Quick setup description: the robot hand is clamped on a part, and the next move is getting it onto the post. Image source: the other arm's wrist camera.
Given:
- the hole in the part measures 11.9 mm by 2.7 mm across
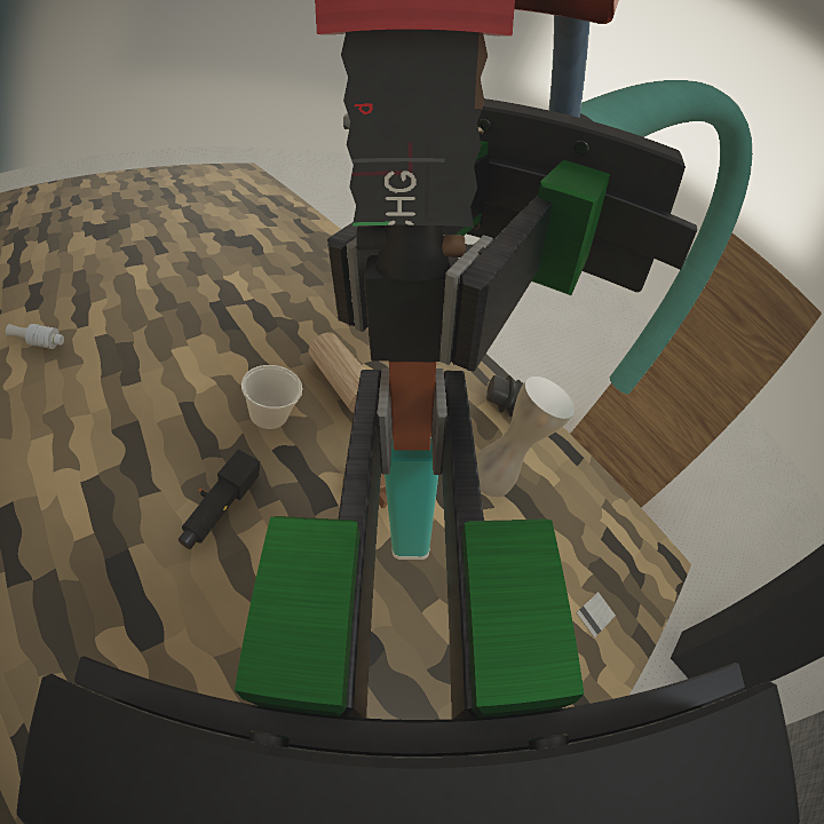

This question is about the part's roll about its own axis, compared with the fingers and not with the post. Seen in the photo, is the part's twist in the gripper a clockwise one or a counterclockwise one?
It's a counterclockwise twist.
